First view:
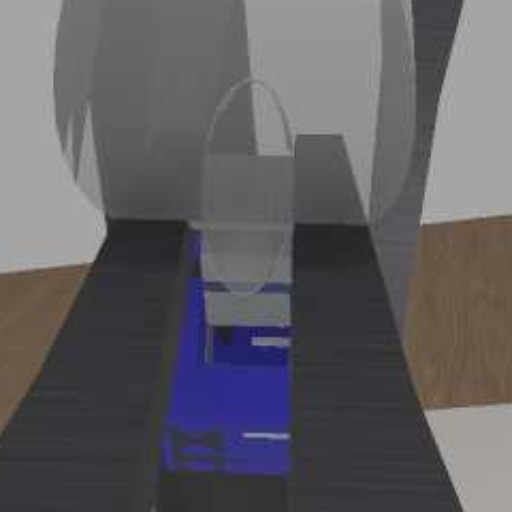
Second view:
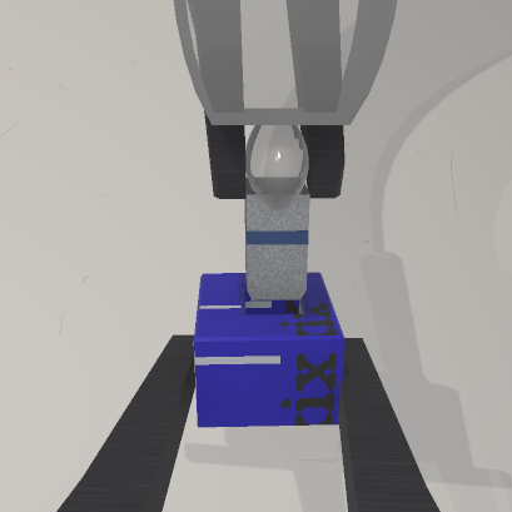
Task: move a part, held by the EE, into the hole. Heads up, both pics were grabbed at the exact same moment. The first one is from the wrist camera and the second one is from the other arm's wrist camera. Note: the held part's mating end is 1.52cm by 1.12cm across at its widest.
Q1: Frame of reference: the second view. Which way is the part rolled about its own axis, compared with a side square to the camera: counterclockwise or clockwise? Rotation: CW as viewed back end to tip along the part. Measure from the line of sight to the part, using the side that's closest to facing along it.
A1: Counterclockwise

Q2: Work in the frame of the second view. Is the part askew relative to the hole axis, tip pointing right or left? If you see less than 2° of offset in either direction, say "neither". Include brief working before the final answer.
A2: Tip at (274, 288)
30 mm back along its center line: (276, 129)
If it were straight, that would be at (275, 129)
The difference has a component of 0.7 px right
At about 5.58 px/mm, that's 0.7 / 5.58 = 0.1 mm
Its back end leans asin(0.1 / 30) = 0° that way
Final answer: neither

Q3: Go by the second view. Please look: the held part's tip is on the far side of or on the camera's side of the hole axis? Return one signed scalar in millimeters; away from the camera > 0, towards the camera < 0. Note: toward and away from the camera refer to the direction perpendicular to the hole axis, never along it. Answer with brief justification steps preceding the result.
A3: The second view: tip at (274, 288), hole at (274, 298)
The first view: tip at (250, 285), hole at (249, 311)
Let g be the gap along the axis, d the offset away from the second view's camera, and s the offset to the right in the second view
s ≈ 0.0 mm
In the second view it looks 2.0 mm out along the axis: 0.93 g + 0.36 d = 2.0
In the first view it looks 3.6 mm out along the axis: 0.49 g - 0.87 d + 0.11 s = 3.6
Solving: g = 3.1 mm, d = -2.4 mm
Final answer: -2.4
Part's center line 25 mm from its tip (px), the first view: (247, 181)
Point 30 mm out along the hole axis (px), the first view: (245, 188)
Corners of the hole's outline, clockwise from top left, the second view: (244, 285), (299, 284), (306, 312), (246, 313)
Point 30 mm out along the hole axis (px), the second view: (275, 145)
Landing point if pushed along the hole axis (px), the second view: (274, 302)
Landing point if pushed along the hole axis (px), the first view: (250, 296)
